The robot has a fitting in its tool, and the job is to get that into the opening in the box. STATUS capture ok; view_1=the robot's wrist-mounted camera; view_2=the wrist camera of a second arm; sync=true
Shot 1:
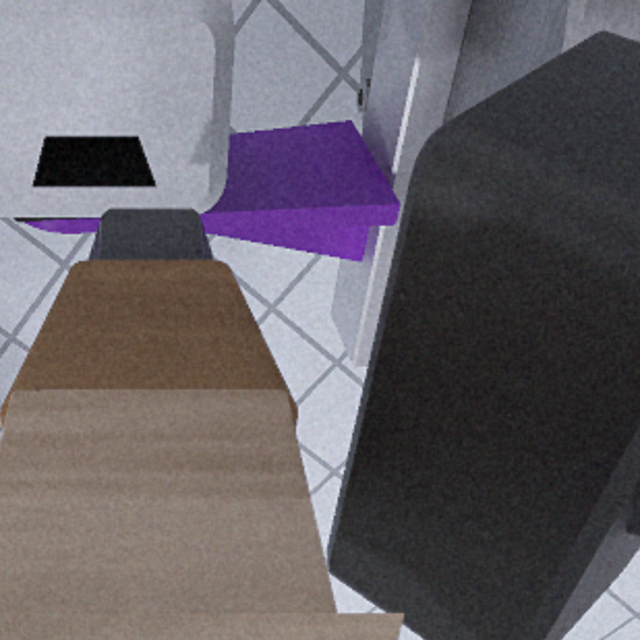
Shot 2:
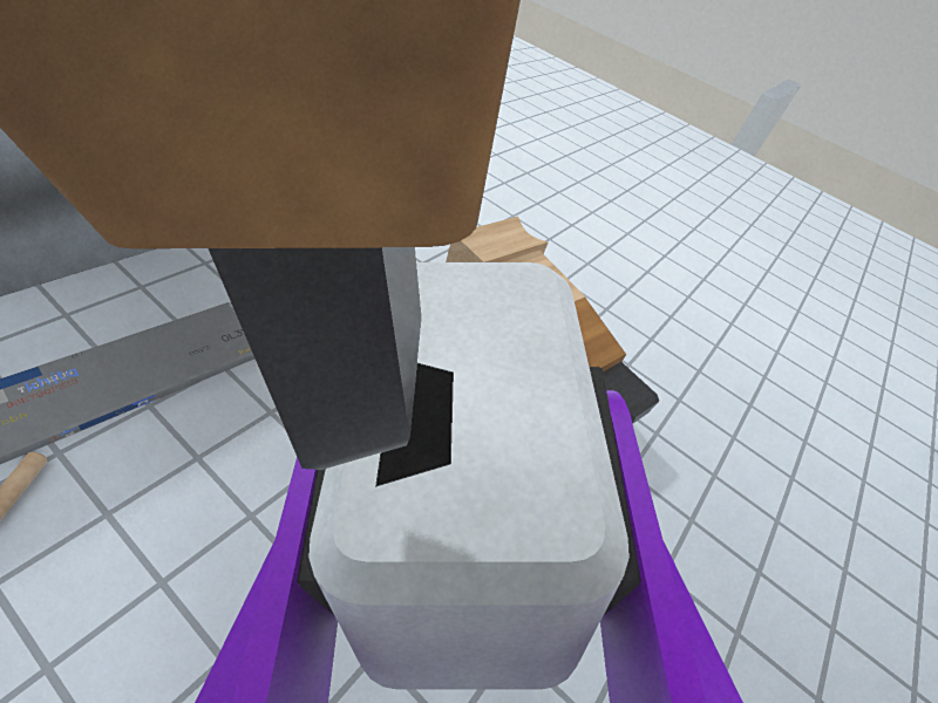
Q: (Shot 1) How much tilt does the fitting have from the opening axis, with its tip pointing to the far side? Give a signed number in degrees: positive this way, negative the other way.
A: 0

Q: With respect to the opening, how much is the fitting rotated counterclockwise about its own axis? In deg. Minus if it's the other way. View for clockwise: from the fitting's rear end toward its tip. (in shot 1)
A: 0

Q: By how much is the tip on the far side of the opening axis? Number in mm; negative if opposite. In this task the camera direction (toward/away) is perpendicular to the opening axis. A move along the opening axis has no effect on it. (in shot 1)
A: 1.2

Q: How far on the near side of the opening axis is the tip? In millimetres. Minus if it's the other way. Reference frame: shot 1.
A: -1.2

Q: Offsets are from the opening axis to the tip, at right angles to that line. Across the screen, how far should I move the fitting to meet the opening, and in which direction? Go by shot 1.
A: 7.3 mm to the left

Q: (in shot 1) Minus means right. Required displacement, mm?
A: 7.3 mm
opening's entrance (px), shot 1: (93, 162)
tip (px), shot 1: (151, 228)
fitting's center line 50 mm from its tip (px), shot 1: (149, 559)
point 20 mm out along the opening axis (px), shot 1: (84, 255)
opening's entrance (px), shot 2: (419, 414)
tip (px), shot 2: (375, 390)
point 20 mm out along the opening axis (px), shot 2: (399, 233)
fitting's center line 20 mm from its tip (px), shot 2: (314, 87)
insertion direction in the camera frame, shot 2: [0.00, 0.71, 0.70]
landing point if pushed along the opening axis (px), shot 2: (393, 480)
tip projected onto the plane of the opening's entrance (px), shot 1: (151, 176)
